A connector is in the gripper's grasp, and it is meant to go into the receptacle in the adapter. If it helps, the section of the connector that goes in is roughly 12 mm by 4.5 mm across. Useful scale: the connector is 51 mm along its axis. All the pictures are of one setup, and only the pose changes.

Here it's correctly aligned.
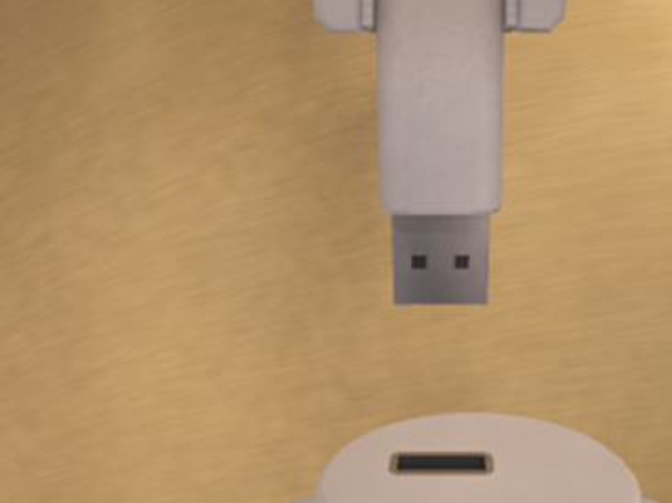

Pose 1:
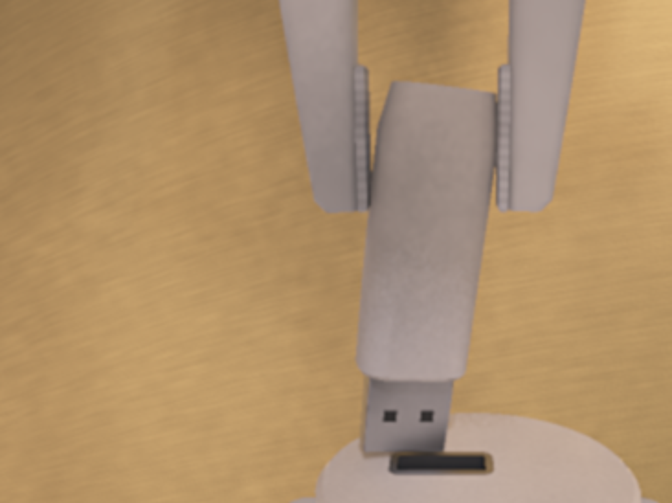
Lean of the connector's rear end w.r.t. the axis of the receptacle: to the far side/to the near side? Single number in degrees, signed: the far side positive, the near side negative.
-1
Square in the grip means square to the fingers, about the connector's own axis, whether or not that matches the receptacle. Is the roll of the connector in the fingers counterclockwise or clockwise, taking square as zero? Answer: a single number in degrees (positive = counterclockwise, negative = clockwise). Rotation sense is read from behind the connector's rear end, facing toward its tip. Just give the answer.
14
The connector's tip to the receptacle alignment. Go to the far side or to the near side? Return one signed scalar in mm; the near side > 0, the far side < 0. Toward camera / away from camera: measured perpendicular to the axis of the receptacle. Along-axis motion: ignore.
4
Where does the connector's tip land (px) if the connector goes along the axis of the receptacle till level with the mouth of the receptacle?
(401, 453)

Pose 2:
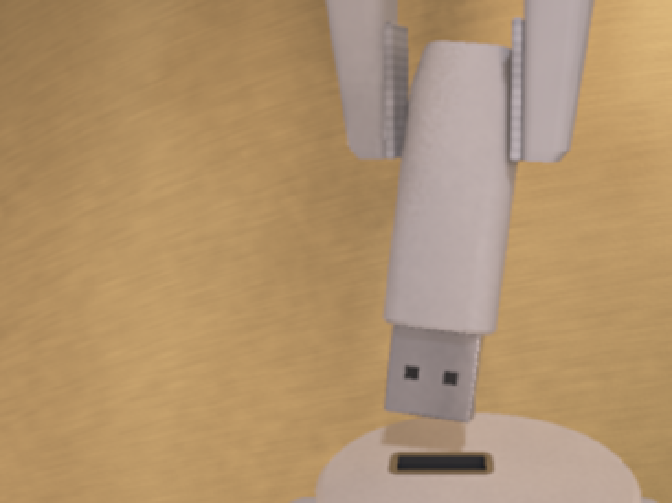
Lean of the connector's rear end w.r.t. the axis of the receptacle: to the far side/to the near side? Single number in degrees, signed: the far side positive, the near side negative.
13
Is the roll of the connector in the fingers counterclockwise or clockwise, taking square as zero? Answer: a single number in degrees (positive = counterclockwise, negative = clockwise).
7
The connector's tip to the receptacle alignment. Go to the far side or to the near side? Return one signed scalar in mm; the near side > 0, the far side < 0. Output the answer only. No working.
0
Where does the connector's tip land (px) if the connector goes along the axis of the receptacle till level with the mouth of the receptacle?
(429, 464)
